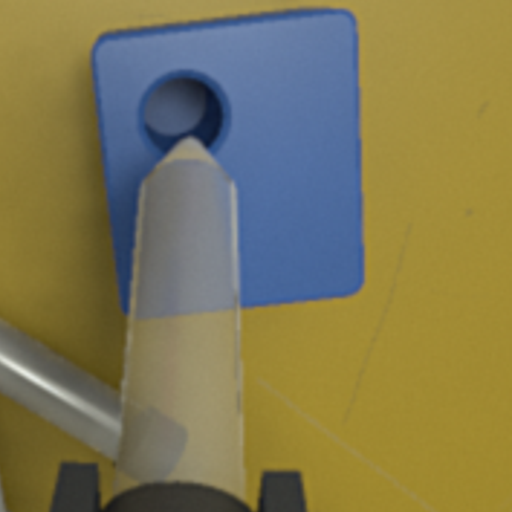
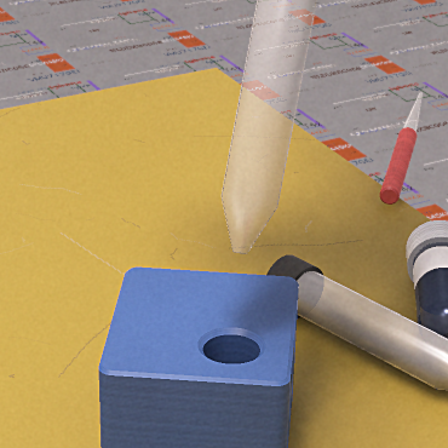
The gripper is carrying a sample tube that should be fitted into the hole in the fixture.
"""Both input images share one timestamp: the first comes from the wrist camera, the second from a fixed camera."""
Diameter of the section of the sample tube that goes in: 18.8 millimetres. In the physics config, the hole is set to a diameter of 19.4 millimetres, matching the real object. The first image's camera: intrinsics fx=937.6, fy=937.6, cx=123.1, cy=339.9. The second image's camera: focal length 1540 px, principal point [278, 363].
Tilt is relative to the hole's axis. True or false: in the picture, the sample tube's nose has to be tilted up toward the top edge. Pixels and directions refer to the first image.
False

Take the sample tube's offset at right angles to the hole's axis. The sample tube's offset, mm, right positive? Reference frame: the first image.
-1.4 mm

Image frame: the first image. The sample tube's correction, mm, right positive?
1.4 mm

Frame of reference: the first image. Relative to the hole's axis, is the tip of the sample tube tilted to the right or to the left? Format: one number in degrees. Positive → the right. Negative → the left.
4
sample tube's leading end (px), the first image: [189, 147]
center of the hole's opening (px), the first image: [184, 118]
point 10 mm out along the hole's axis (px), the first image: [187, 123]
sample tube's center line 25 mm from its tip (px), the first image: [187, 225]
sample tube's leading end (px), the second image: [239, 253]
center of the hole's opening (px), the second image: [231, 345]
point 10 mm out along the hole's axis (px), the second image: [232, 320]
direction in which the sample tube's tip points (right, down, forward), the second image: [-0.19, 0.98, 0.12]
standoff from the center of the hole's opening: 34.7 mm
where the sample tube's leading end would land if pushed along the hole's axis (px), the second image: [236, 342]
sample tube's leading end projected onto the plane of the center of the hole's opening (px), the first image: [178, 127]
